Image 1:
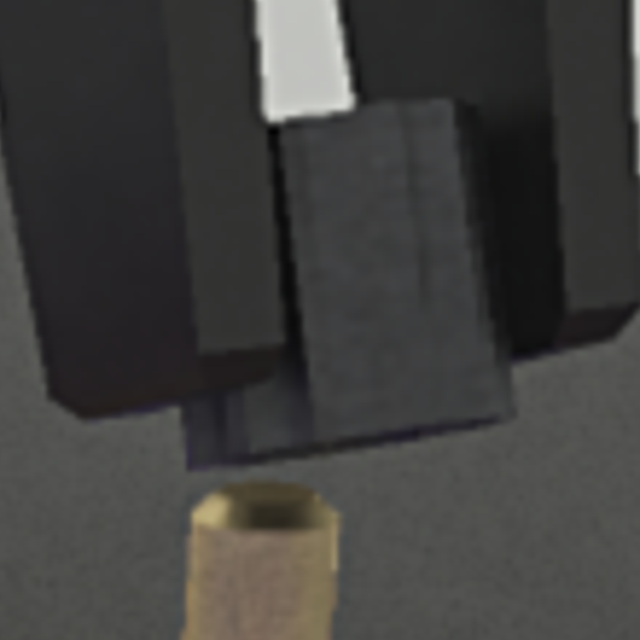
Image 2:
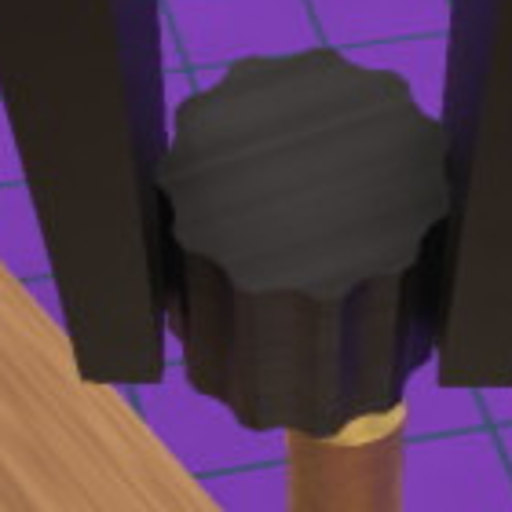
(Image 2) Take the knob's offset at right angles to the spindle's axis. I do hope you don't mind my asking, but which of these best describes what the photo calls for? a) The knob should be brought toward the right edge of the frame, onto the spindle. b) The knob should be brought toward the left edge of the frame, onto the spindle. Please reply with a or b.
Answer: a
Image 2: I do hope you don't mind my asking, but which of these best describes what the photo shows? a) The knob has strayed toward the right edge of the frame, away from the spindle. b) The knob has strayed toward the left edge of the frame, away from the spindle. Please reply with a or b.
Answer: b
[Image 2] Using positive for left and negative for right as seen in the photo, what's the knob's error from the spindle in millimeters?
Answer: +3.0 mm
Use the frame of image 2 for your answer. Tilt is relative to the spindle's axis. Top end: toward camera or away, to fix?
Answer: away
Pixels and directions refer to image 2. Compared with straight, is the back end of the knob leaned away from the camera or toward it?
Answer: Toward the camera
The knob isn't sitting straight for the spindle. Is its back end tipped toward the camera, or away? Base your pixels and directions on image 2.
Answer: Toward
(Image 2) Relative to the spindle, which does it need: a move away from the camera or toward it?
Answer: toward
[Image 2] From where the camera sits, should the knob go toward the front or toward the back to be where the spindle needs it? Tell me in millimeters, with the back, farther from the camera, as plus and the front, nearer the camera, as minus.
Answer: -3.4 mm
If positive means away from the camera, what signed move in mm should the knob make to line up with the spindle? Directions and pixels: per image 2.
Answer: -3.4 mm
